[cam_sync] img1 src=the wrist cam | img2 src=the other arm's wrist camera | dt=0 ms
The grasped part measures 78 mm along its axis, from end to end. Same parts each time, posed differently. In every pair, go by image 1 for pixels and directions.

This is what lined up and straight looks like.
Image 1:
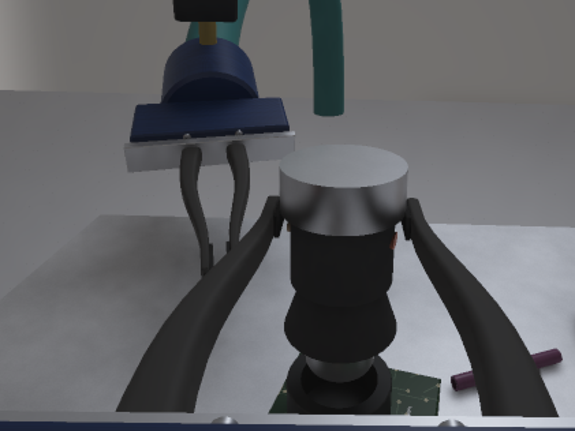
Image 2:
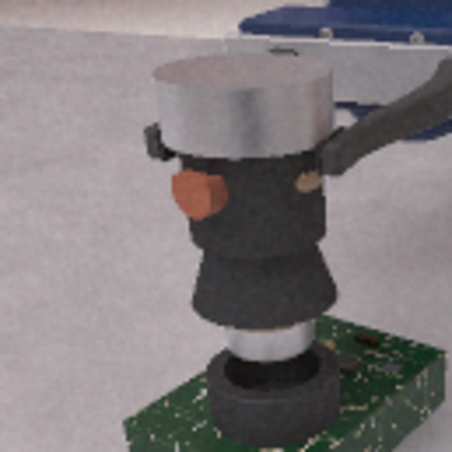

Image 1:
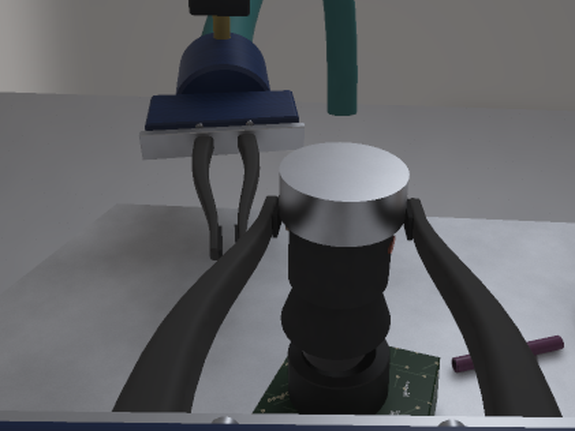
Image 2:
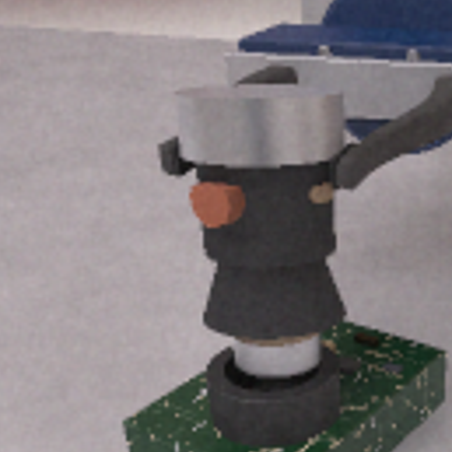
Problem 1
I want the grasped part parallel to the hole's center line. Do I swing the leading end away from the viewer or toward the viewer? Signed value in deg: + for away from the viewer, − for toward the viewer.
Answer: -7
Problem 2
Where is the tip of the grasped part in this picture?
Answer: [334, 345]
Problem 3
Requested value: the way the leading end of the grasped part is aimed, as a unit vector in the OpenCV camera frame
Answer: [-0.06, 0.94, 0.33]

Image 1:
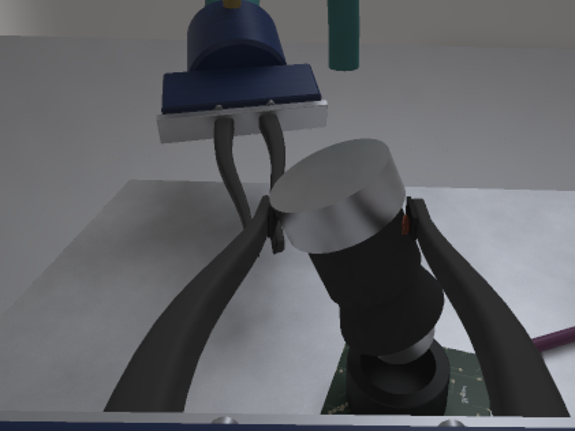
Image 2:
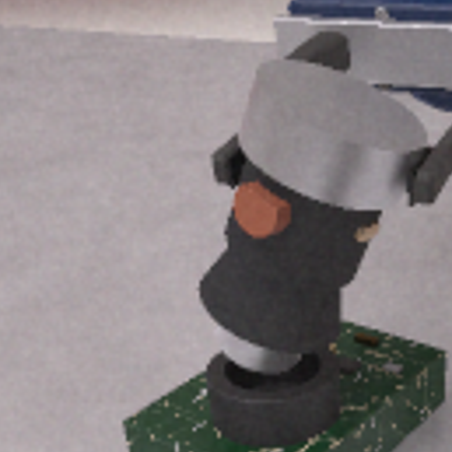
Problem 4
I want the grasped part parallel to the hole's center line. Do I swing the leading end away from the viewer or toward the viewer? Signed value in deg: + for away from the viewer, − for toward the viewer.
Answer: -4
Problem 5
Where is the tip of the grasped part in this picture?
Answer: [404, 336]
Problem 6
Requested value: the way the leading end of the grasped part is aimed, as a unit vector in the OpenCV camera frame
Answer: [0.37, 0.88, 0.32]

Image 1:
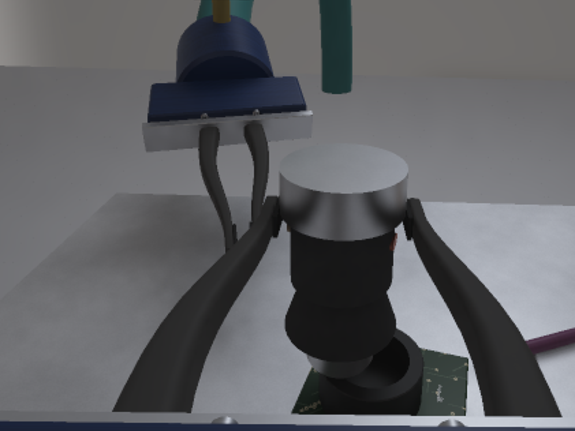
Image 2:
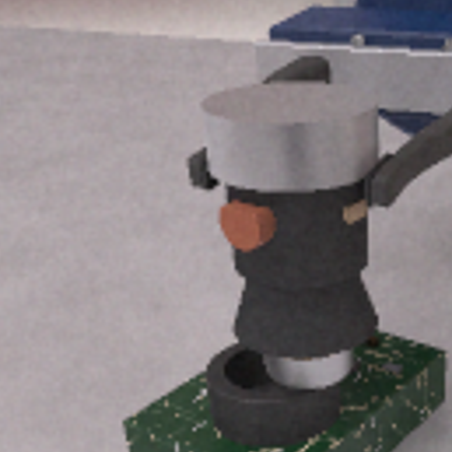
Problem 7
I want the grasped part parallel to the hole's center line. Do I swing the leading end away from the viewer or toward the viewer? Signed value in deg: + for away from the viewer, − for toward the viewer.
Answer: 0
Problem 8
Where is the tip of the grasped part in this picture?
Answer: [339, 352]
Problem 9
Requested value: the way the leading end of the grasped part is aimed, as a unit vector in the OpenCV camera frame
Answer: [-0.02, 0.96, 0.26]

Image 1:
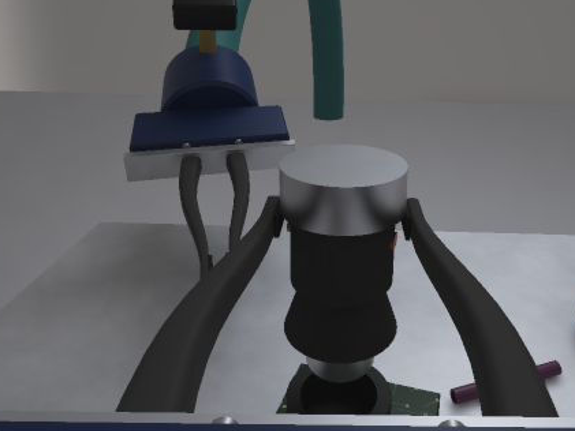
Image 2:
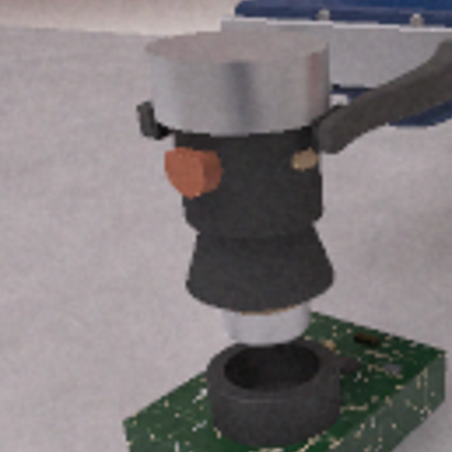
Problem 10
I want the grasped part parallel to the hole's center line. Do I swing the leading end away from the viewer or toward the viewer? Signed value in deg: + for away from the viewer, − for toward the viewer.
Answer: 0
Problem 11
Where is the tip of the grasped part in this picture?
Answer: [339, 357]
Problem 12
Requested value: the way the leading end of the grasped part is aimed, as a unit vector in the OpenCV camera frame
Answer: [-0.02, 0.98, 0.21]
